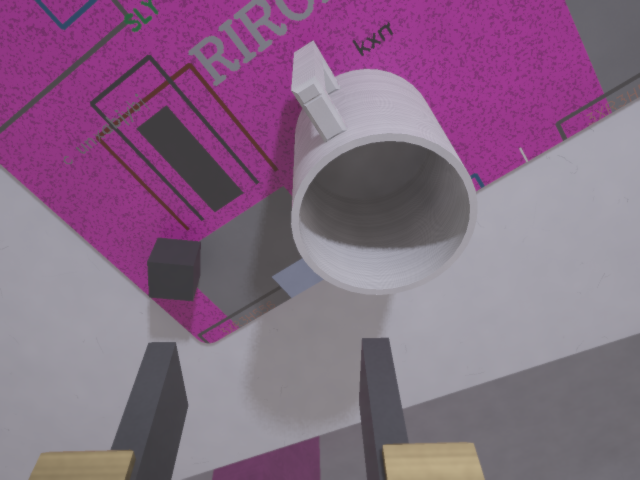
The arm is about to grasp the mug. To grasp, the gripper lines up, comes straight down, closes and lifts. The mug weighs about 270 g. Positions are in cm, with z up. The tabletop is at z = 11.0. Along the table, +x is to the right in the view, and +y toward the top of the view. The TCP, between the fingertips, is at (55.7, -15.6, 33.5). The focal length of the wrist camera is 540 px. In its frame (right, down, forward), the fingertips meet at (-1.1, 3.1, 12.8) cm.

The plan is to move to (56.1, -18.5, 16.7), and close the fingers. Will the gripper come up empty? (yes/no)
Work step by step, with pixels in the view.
Open fingertips: (259, 176) and (338, 175)
Their height above the table: 5.7 cm
Way in: clear.
The fingers overlap it by 4.4 cm from their tips.
Width at the pads: 0.5 cm
Once gripped, the pads press on it about 5° from head-on.
Weight: about 270 g
Center of mass: (366, 160), 3.8 cm horizontally from the middle of where it's gripped
The pads can hold that.
Answer: no

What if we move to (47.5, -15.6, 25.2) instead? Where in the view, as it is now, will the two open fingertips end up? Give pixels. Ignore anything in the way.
(2, 207) and (118, 205)

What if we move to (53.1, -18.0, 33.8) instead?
(92, 449) and (256, 445)
